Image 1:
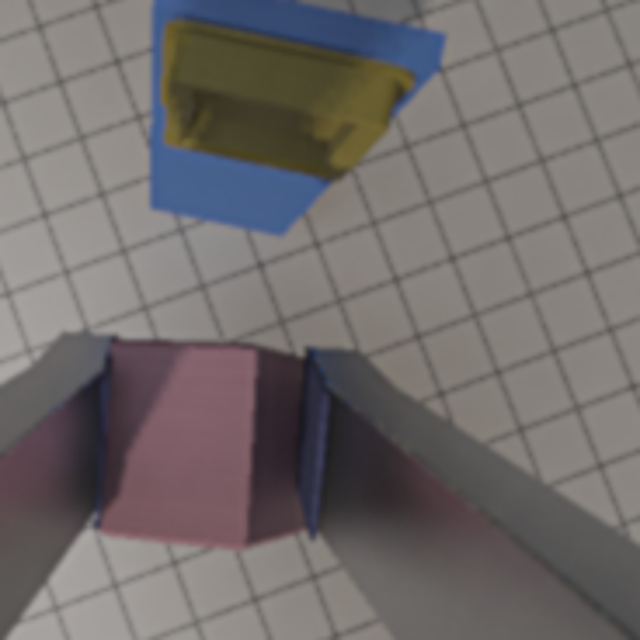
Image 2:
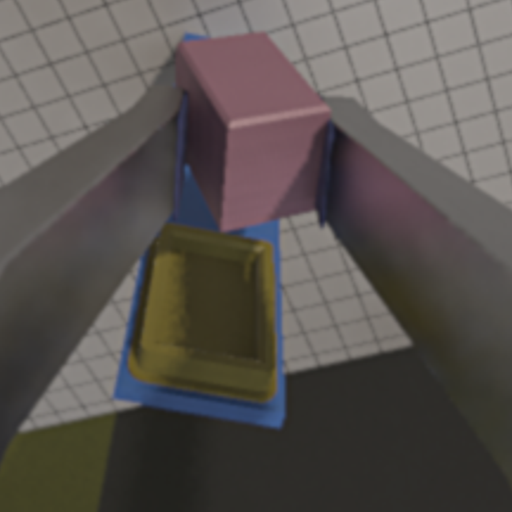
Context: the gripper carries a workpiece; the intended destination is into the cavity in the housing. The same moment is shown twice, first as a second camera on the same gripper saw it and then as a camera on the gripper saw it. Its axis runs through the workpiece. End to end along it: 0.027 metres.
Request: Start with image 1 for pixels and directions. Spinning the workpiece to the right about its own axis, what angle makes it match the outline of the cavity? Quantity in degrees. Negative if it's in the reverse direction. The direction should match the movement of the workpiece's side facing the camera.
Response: 23

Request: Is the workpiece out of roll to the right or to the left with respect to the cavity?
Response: Left

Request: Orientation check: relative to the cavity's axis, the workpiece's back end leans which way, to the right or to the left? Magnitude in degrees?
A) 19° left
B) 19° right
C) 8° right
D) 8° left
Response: C

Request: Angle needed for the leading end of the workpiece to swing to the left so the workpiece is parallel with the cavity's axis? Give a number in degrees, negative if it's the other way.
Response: -8

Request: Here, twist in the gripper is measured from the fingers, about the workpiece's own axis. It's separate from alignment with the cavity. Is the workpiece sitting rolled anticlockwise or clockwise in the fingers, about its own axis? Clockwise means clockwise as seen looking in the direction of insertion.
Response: Anticlockwise

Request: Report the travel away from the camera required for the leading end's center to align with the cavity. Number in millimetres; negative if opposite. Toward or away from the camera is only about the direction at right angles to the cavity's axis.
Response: -3.7

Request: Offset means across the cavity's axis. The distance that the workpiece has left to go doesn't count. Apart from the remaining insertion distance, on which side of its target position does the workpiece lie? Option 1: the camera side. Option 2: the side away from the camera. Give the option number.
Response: 2
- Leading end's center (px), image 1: (220, 348)
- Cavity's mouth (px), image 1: (264, 137)
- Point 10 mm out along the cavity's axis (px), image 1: (250, 203)
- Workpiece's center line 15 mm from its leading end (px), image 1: (215, 451)
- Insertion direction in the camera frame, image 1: [0.21, -0.97, 0.08]
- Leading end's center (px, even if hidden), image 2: (240, 176)
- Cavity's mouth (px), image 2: (213, 290)
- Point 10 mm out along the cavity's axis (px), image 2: (222, 259)
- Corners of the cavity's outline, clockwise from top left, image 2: (174, 232), (260, 248), (259, 357), (158, 339)
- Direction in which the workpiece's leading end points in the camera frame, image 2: [-0.06, 0.86, 0.50]
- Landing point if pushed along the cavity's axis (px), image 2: (213, 278)
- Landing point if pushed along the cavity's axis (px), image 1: (263, 143)

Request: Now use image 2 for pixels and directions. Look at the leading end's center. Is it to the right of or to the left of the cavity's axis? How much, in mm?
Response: 0.9 mm left
